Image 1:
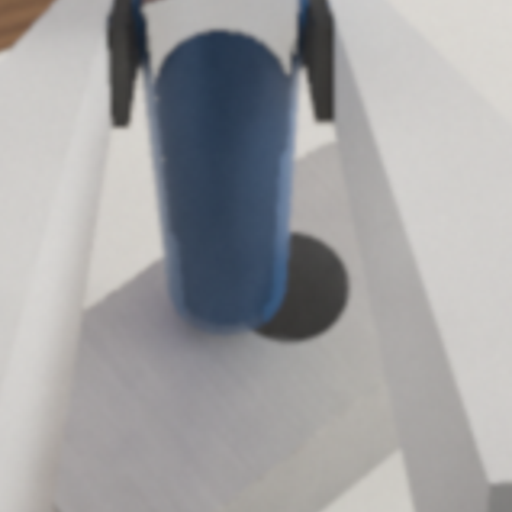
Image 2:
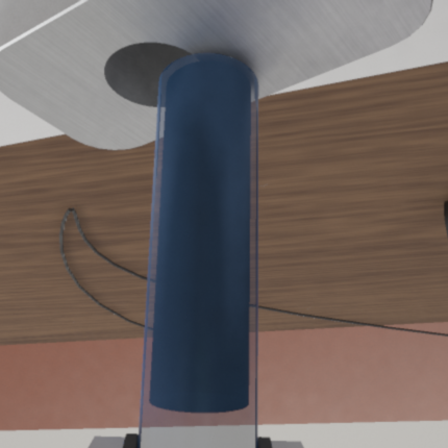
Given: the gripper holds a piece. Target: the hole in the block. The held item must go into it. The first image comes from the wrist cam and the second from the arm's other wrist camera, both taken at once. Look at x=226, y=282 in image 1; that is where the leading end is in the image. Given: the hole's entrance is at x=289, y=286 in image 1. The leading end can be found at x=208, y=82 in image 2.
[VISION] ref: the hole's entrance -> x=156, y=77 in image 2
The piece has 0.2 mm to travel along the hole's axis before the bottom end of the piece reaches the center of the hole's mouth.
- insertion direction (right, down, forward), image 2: [0.02, -0.94, 0.34]
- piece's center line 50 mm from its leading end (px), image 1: x=222, y=150
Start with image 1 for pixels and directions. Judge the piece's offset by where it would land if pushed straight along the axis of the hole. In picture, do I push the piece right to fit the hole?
Yes
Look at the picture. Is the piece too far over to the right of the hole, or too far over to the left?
left
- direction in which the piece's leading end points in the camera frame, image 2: [0.02, -0.94, 0.34]
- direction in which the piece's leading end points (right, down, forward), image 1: [-0.03, 0.60, 0.80]
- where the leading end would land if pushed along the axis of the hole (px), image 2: x=208, y=81
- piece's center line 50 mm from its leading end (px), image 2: x=202, y=306
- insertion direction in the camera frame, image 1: [-0.03, 0.60, 0.80]
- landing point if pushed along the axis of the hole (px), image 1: x=226, y=282
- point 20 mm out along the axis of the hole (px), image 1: x=293, y=240
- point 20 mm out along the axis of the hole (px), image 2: x=150, y=160
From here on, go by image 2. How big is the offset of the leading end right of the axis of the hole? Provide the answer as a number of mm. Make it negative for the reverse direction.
11.1
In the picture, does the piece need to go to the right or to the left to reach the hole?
It needs to go to the left.
